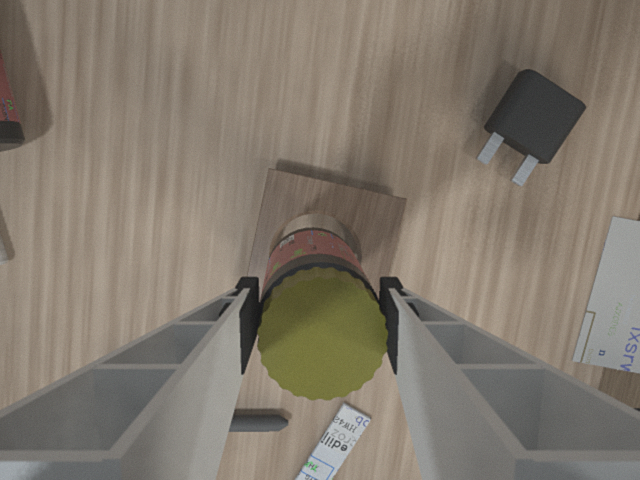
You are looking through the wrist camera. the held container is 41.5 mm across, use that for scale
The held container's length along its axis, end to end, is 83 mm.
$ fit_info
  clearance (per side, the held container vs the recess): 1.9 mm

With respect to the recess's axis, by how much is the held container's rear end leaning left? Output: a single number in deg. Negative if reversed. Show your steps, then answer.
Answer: Leading end at (311, 270)
50 mm back along its center line: (317, 305)
If it were straight, that would be at (310, 300)
The difference has a component of 6.6 px right
At about 2.75 px/mm, that's 6.6 / 2.75 = 2.4 mm
Its rear end leans asin(2.4 / 50) = 3° that way, so its leading end points left
Answer: -3
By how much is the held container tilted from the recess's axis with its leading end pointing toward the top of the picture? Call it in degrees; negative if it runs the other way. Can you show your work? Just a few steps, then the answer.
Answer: Leading end at (311, 270)
50 mm back along its center line: (317, 305)
If it were straight, that would be at (310, 300)
The difference has a component of 5.3 px toward the bottom of the picture
At about 2.66 px/mm, that's 5.3 / 2.66 = 2.0 mm
Its rear end leans asin(2.0 / 50) = 2° that way, so its leading end points toward the top of the picture
Answer: +2
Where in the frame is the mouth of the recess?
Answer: (315, 256)
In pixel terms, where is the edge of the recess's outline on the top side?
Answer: (315, 214)
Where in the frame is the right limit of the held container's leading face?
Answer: (351, 269)
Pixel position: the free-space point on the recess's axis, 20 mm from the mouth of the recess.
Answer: (315, 264)
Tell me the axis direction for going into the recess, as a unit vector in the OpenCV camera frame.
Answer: [-0.01, -0.15, 0.99]
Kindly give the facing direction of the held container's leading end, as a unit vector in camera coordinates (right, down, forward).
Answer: [-0.06, -0.19, 0.98]
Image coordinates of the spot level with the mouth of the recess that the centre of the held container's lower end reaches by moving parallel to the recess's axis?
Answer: (312, 257)
